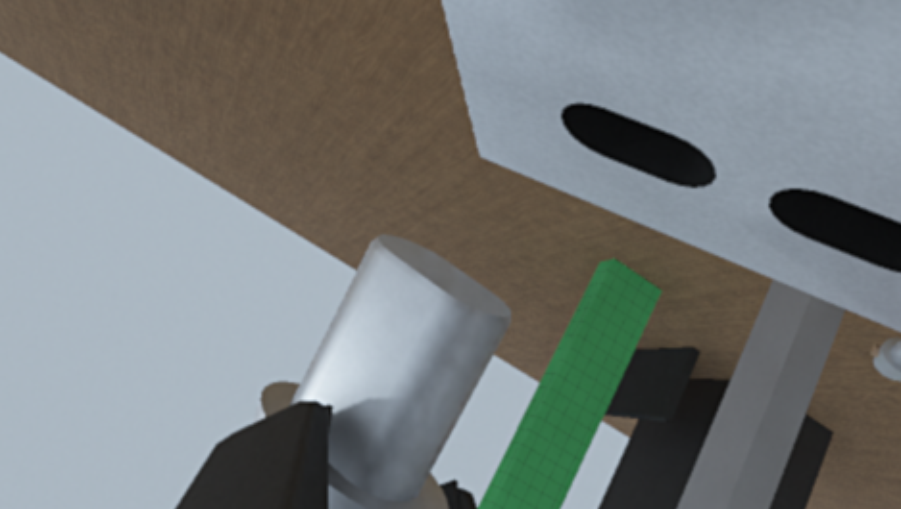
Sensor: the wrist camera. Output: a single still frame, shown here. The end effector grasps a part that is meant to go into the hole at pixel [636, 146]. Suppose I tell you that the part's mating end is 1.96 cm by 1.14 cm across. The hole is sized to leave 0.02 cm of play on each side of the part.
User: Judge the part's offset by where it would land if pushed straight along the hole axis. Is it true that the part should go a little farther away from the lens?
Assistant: No

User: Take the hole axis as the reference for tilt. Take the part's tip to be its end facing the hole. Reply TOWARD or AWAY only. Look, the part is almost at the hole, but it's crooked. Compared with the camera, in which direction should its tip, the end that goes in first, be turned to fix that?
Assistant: AWAY

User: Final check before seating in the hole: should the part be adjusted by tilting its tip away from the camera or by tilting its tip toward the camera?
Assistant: It should be adjusted by tilting its tip 28° away from the camera.
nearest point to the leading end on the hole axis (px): [548, 320]
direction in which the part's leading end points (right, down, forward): [0.46, -0.87, -0.16]

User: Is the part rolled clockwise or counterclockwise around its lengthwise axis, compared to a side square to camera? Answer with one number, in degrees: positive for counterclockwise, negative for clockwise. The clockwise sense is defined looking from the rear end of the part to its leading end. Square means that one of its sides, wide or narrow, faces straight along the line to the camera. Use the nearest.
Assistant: +32

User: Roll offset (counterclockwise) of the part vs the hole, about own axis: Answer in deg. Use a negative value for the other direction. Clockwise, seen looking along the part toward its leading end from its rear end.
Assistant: +14
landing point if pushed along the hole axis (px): [536, 109]
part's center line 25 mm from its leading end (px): [350, 455]
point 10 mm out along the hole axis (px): [601, 216]
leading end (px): [444, 274]
